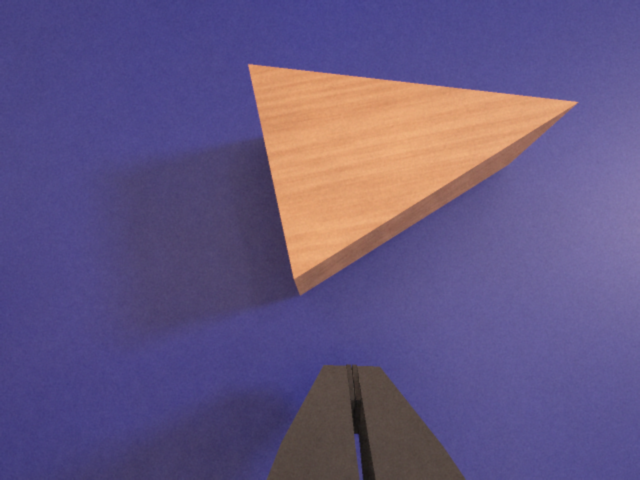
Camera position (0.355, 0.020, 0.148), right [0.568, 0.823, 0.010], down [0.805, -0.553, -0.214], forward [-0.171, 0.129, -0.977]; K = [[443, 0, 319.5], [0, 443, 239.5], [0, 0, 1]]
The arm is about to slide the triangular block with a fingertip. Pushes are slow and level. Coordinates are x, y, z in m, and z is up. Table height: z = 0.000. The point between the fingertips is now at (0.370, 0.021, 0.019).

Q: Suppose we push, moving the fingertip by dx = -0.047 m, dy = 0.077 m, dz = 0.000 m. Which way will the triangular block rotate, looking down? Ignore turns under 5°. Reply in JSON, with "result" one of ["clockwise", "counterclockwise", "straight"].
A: {"result": "counterclockwise"}

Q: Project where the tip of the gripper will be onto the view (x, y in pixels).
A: (461, 110)
